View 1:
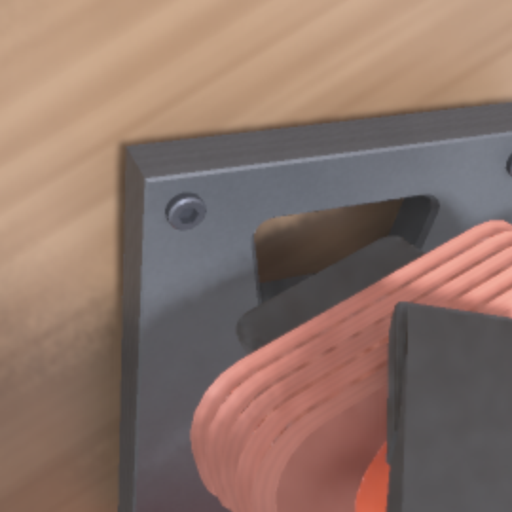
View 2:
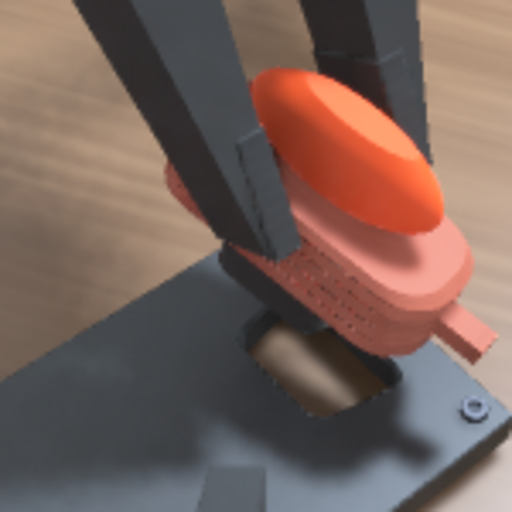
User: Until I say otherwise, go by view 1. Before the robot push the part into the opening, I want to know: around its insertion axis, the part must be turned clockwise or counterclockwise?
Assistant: Clockwise
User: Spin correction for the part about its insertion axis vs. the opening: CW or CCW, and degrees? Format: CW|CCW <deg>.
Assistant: CW 13
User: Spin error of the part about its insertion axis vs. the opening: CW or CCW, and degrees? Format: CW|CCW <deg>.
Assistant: CCW 13
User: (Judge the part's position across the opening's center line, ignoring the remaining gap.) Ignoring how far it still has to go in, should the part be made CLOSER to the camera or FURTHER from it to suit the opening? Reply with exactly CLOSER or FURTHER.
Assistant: FURTHER
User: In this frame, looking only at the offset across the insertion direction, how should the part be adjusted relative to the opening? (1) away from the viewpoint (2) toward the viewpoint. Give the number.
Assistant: 1
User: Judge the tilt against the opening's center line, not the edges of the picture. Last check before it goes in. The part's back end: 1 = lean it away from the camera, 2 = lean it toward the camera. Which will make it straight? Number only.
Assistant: 1
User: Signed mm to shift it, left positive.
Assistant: -7.4 mm
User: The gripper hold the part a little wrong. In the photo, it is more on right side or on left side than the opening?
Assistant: Left side
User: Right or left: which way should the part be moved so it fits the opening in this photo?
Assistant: right
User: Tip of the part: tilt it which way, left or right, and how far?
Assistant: 14° to the right
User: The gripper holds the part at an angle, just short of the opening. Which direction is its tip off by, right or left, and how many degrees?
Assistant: Left, 14 degrees
